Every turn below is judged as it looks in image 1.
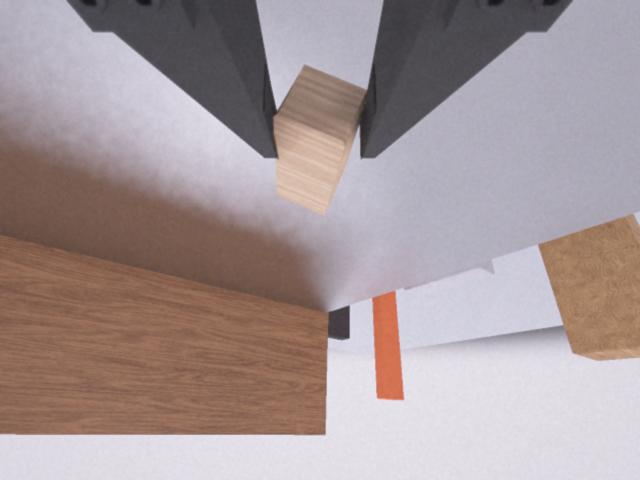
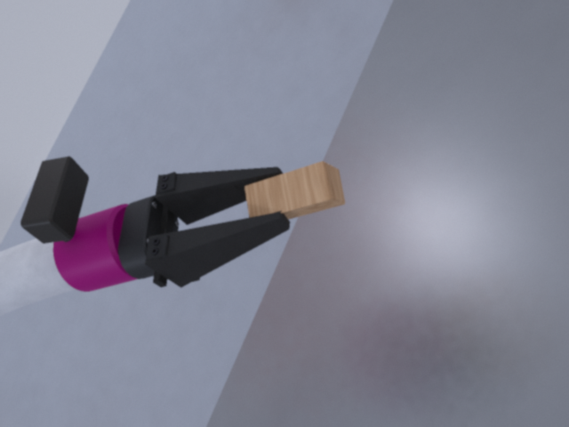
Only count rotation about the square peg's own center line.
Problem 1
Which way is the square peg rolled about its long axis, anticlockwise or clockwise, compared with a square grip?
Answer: Clockwise

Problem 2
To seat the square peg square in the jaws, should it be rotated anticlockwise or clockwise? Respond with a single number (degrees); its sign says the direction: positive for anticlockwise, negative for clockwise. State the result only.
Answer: +23
